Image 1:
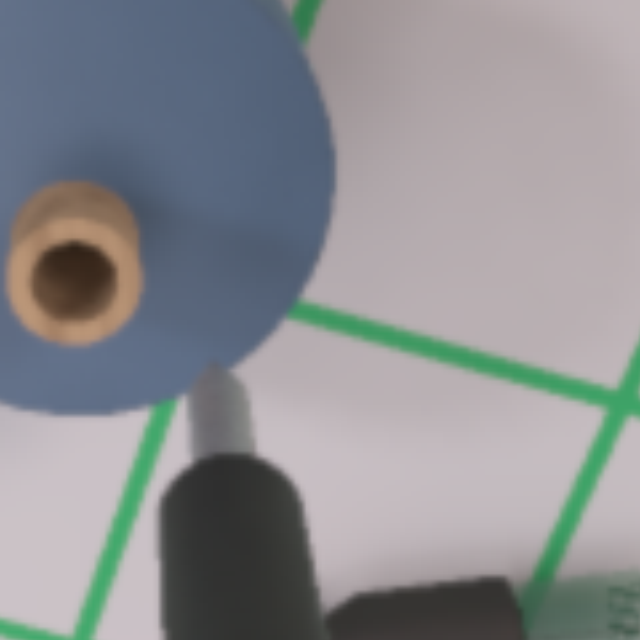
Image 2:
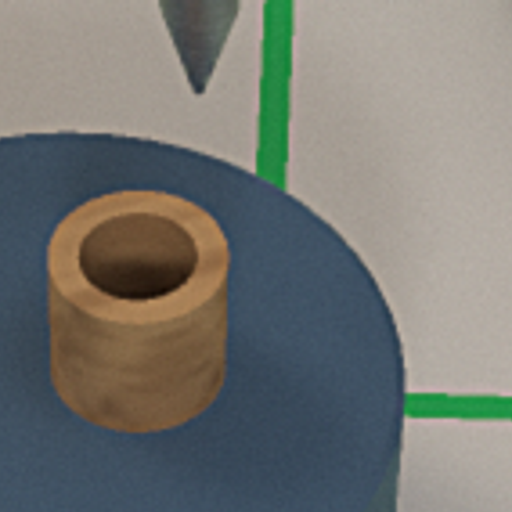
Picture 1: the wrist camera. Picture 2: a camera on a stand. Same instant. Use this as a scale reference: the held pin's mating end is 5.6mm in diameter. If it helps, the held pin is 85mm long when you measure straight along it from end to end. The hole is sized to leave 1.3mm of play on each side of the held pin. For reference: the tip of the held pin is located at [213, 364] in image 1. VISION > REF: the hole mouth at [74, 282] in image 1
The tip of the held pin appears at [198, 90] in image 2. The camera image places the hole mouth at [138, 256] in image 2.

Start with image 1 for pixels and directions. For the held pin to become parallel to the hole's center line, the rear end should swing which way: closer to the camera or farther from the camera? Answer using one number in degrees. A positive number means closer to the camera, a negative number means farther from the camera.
-1
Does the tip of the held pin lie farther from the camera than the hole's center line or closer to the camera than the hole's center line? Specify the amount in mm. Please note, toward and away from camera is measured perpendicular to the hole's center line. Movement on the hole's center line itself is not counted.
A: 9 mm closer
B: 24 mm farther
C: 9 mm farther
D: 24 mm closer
C
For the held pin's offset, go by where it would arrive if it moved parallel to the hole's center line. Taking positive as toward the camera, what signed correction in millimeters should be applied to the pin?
+9 mm
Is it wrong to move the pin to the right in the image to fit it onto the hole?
Yes
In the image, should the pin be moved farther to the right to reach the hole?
No
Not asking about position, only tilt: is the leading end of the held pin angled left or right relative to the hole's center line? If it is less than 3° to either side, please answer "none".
none
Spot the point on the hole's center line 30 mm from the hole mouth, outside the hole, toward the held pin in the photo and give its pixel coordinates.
[74, 415]
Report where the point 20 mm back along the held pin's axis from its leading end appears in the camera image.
[223, 454]
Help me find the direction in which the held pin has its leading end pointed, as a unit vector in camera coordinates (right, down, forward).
[0.07, -0.40, 0.91]
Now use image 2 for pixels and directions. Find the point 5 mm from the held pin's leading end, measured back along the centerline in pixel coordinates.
[199, 39]
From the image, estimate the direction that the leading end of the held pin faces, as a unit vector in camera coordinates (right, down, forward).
[0.04, 0.55, 0.83]
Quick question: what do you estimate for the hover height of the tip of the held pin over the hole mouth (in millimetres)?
1
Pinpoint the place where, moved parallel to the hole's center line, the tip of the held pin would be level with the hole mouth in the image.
[198, 105]
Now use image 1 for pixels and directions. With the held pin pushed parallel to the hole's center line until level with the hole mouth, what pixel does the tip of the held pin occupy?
[212, 358]
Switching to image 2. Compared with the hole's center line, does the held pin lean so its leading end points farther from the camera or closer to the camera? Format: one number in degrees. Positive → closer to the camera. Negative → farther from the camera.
-1
